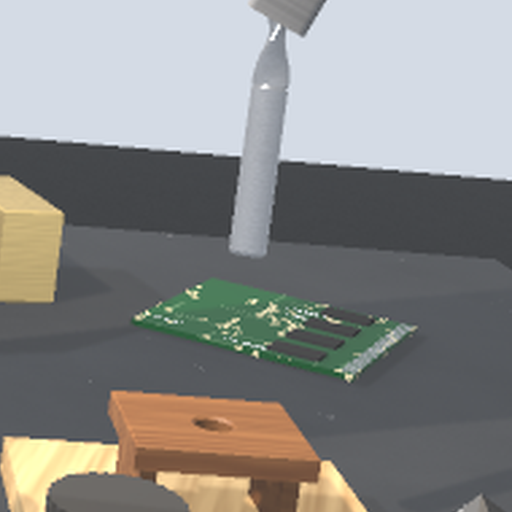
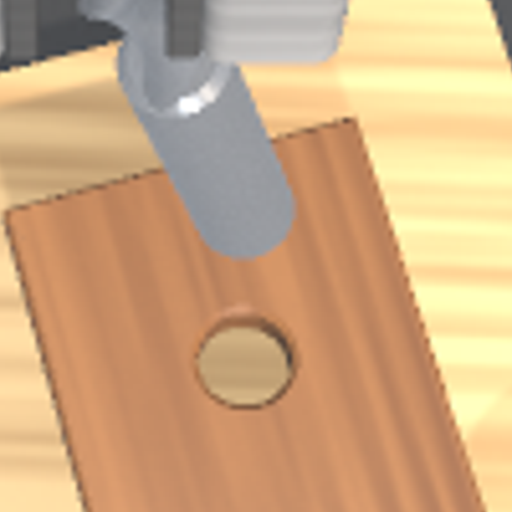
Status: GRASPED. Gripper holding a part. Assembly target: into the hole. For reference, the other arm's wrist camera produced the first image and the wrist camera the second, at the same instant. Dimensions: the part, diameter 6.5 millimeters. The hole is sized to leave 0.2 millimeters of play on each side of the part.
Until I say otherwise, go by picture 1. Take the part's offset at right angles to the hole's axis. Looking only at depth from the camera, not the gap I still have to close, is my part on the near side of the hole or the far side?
It's on the far side.

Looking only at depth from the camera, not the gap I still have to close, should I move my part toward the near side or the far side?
Toward the near side.

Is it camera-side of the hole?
No.

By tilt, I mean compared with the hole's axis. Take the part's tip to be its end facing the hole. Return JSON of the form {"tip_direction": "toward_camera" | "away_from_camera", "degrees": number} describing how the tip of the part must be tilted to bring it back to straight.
{"tip_direction": "away_from_camera", "degrees": 10}

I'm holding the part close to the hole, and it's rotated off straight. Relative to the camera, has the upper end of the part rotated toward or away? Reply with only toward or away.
away

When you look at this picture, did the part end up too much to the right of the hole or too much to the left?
right

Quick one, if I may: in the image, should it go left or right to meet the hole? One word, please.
left

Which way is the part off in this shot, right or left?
It's off to the right.
